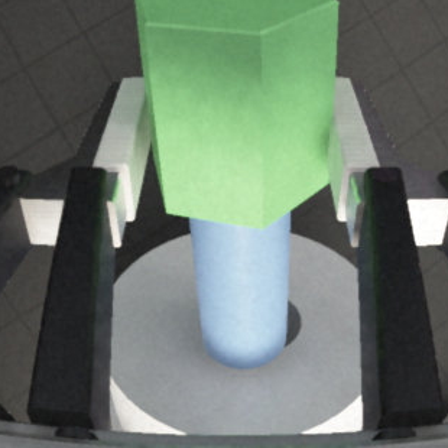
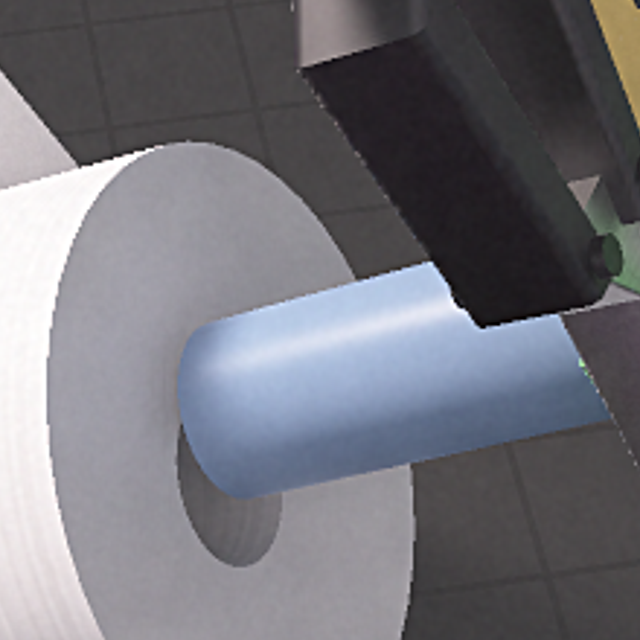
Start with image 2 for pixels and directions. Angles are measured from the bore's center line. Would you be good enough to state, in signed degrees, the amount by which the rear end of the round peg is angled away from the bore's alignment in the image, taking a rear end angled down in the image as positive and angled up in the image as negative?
-2.4°

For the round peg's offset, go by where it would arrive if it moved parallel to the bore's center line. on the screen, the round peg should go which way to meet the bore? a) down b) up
a
